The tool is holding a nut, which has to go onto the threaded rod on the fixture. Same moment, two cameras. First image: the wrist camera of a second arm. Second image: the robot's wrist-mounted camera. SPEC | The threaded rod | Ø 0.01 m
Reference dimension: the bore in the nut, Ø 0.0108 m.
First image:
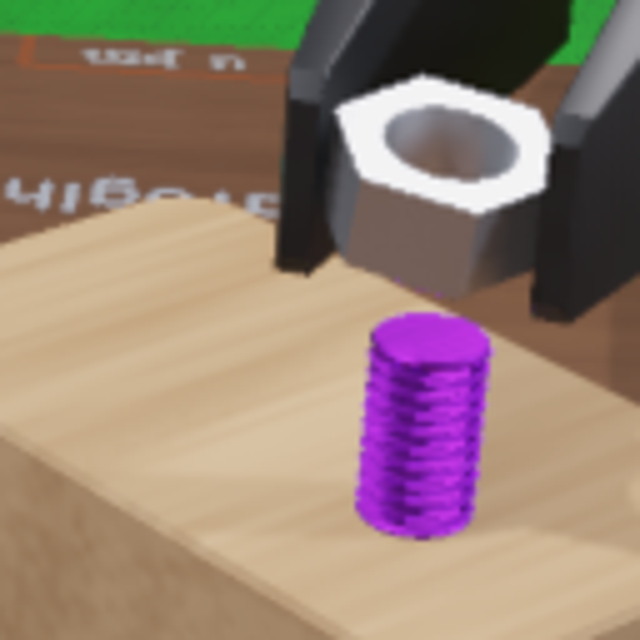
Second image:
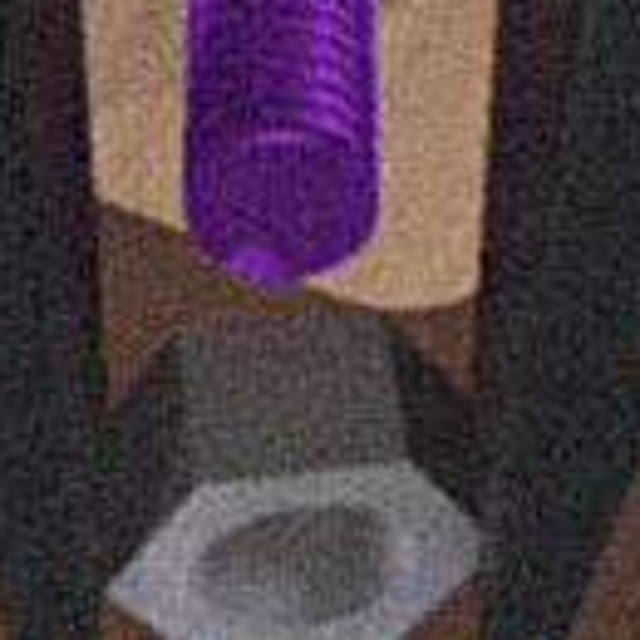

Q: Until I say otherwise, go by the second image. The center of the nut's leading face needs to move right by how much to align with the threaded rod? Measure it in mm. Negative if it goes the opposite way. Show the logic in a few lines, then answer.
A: Leading end at (277, 415), threaded rod at (281, 212)
Gap along the axis ≈ 10.3 mm
Pushed straight on, it lands at (277, 256)
Its miss has a component of 3.2 px left
Scale that way ≈ 20.43 px/mm
Offset = 3.2 / 20.43 = 0.2 mm
Answer: +0.2
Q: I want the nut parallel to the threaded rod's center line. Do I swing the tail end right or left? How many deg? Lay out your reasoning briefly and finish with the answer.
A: Leading end at (277, 415)
10 mm back along its center line: (306, 597)
If it were straight, that would be at (276, 581)
The difference has a component of 30.1 px right
At about 21.72 px/mm, that's 30.1 / 21.72 = 1.4 mm
Its tail end leans asin(1.4 / 10) = 8° that way, so its leading end points left
Answer: left, 8°
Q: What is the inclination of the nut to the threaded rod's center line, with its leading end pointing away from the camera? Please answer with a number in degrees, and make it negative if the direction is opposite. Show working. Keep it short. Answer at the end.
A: Leading end at (277, 415)
10 mm back along its center line: (306, 597)
If it were straight, that would be at (276, 581)
The difference has a component of 18.9 px farther from the camera
At about 13.7 px/mm, that's 18.9 / 13.7 = 1.4 mm
Its tail end leans asin(1.4 / 10) = 8° that way, so its leading end points closer to the camera
Answer: -8
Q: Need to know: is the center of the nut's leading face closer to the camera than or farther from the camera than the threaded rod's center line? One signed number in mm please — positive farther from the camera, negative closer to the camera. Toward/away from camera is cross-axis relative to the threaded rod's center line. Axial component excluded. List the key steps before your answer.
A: The second image: leading end at (277, 415), threaded rod at (281, 212)
The first image: leading end at (430, 233), threaded rod at (431, 336)
Let g be the gap along the axis, d the offset away from the second image's camera, and s the offset to the right in the second image
s ≈ -0.2 mm
In the second image it looks 9.2 mm out along the axis: 0.7 g + 0.72 d = 9.2
In the first image it looks 8.0 mm out along the axis: 0.9 g - 0.42 d - 0.1 s = 8.0
Solving: g = 10.2 mm, d = 2.9 mm
Answer: +2.9
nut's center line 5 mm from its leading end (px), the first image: (442, 180)
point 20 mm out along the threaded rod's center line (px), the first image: (454, 105)
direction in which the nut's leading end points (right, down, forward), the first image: [-0.09, 0.76, 0.65]
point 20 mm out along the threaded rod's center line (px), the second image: (280, 536)
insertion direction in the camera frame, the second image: [0.00, -0.87, 0.48]
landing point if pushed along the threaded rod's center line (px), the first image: (419, 351)
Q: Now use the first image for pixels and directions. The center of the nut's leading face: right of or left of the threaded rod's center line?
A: left
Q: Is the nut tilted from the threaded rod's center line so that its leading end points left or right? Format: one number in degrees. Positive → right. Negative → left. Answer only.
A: -6
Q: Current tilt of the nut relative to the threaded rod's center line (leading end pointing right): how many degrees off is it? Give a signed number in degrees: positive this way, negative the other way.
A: -6
